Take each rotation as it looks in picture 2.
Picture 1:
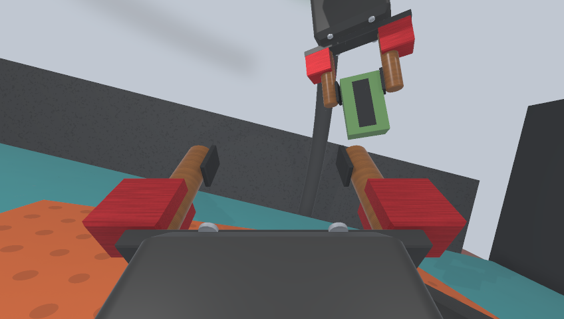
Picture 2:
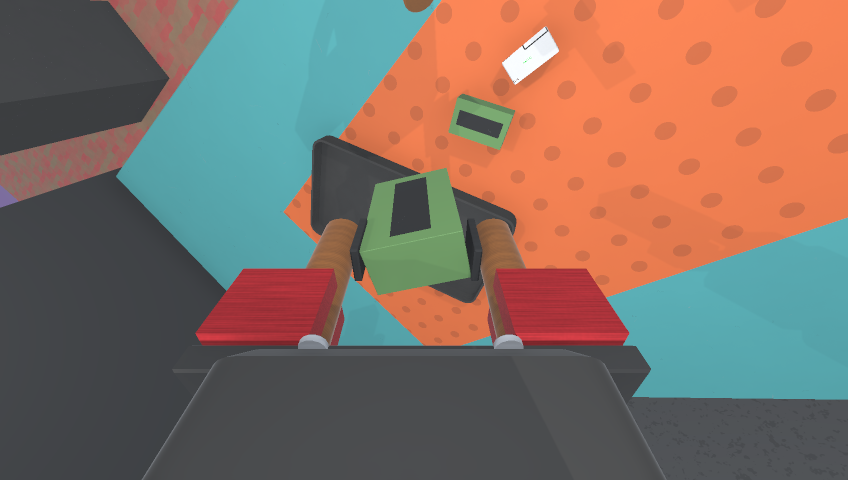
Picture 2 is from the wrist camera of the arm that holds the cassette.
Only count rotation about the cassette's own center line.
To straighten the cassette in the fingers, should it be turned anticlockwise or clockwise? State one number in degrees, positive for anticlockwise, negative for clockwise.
-13
